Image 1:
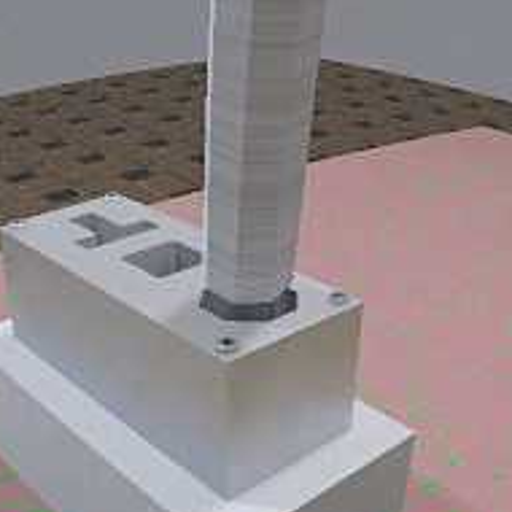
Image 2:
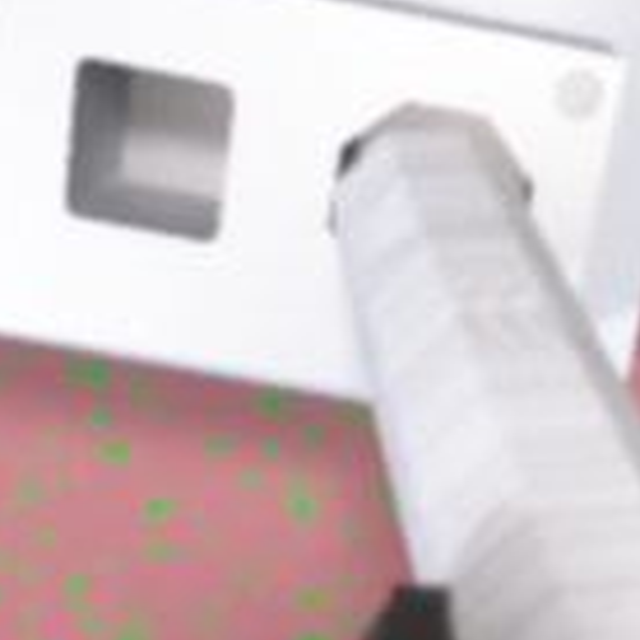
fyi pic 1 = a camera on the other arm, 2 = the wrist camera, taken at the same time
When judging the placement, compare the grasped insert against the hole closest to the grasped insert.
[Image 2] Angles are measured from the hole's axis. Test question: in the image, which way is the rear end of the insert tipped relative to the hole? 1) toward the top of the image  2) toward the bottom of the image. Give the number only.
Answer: 2
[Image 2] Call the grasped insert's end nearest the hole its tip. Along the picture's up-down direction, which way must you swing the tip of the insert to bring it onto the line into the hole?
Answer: Downward
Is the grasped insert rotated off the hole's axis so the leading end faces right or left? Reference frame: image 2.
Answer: left
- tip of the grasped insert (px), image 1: (247, 274)
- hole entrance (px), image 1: (249, 299)
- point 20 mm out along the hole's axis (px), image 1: (250, 238)
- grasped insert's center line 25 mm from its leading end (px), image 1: (251, 206)
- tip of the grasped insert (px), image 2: (424, 218)
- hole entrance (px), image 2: (430, 206)
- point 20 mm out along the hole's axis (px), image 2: (422, 229)
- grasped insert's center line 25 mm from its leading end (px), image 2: (451, 287)
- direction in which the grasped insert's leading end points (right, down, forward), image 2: [-0.19, -0.53, 0.83]
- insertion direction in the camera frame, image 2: [0.00, -0.35, 0.94]
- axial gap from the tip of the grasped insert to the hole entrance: 8.5 mm
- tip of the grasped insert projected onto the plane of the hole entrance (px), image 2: (427, 209)
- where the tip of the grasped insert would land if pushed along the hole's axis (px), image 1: (247, 299)
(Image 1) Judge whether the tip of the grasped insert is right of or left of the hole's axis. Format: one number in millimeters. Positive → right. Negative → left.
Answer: -0.6
